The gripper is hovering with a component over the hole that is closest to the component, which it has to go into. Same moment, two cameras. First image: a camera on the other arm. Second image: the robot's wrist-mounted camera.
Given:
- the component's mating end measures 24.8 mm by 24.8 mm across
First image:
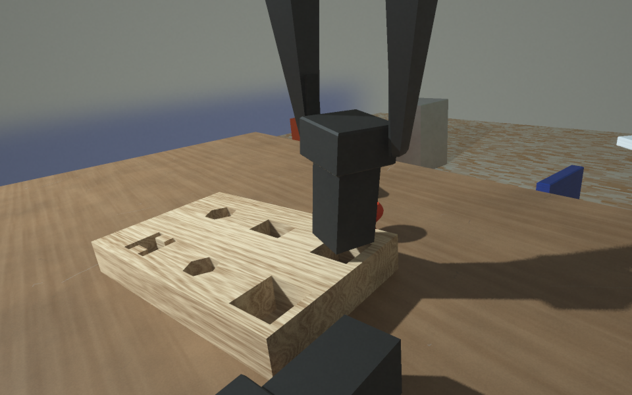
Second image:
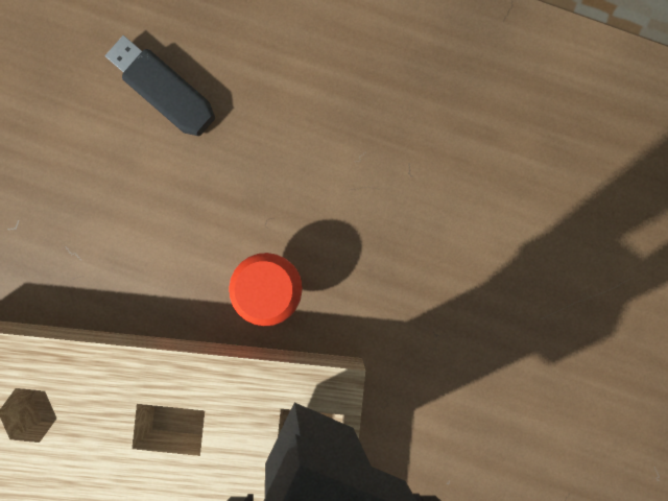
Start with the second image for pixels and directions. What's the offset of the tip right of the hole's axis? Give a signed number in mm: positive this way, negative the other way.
0.2

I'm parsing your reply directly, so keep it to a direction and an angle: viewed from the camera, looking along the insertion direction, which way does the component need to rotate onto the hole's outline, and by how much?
counterclockwise 20°

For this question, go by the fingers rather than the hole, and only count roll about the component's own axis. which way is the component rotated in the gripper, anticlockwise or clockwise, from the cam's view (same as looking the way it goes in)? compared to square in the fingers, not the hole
clockwise

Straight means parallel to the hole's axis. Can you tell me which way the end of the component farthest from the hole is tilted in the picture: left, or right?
Right

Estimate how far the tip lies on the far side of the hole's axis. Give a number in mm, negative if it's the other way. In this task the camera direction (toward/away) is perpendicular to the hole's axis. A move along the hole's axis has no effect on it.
-2.0

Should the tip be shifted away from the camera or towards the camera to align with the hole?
away
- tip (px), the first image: (342, 237)
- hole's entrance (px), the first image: (341, 248)
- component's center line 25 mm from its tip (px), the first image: (344, 197)
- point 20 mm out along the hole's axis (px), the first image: (338, 215)
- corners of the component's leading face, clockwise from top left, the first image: (312, 233), (348, 222), (374, 241), (336, 254)
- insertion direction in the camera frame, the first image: [0.09, 0.93, 0.35]
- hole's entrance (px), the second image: (309, 444)
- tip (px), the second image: (309, 445)
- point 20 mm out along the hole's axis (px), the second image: (306, 467)
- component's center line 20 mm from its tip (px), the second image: (315, 470)
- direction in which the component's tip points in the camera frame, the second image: [-0.14, -0.01, 0.99]
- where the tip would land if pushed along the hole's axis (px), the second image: (310, 439)
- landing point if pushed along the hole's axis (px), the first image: (343, 246)
